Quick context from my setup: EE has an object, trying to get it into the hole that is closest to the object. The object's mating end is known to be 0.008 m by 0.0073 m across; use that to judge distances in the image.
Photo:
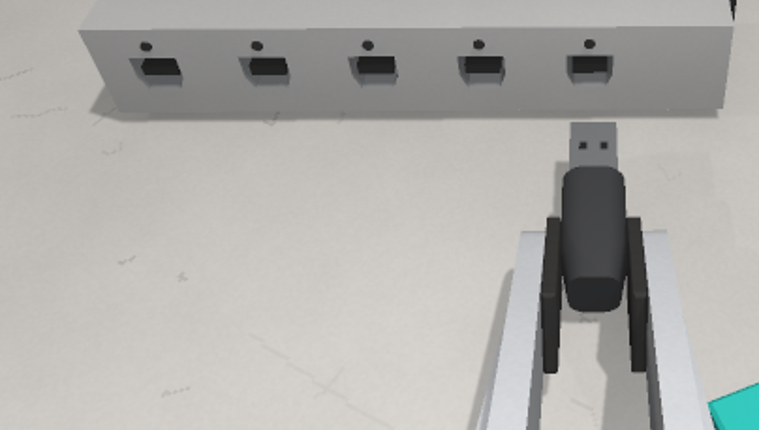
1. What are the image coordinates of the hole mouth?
[589, 71]
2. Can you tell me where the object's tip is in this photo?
[593, 135]
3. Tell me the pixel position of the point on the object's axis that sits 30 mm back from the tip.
[594, 279]
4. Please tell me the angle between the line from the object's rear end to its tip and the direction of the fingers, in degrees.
20 degrees
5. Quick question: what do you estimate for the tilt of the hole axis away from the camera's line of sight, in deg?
42 degrees
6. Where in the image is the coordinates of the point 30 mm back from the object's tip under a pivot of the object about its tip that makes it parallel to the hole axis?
[594, 279]
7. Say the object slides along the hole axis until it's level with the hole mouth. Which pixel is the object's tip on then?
[593, 89]
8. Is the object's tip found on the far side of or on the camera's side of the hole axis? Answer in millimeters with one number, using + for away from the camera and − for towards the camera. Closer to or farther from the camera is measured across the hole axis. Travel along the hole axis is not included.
+5
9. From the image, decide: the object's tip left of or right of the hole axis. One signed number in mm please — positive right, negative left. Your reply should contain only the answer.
+1
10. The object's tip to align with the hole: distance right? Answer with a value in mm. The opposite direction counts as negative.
-1
